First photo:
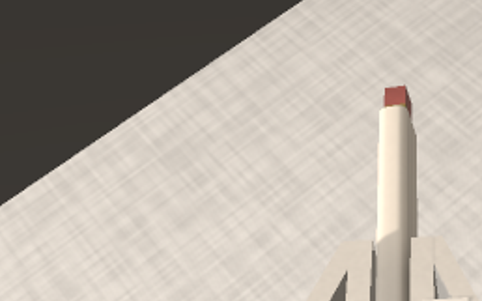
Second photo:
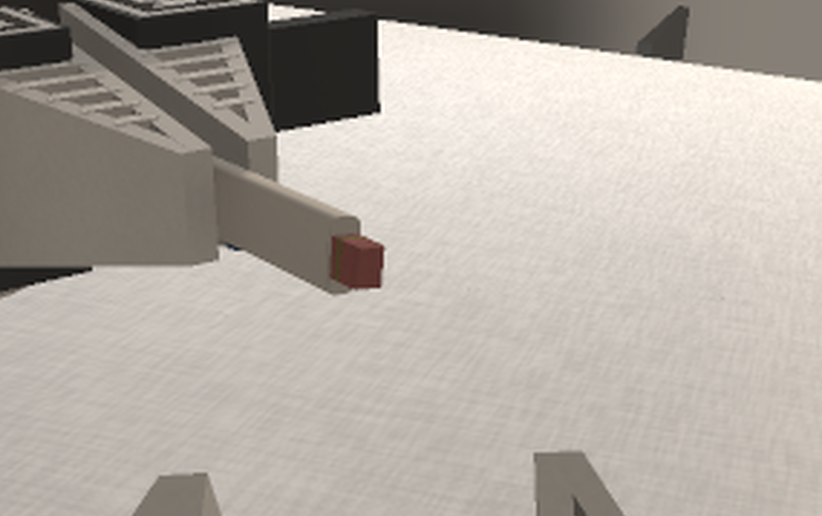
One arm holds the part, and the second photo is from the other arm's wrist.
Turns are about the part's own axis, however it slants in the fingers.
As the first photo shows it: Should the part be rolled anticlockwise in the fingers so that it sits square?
no
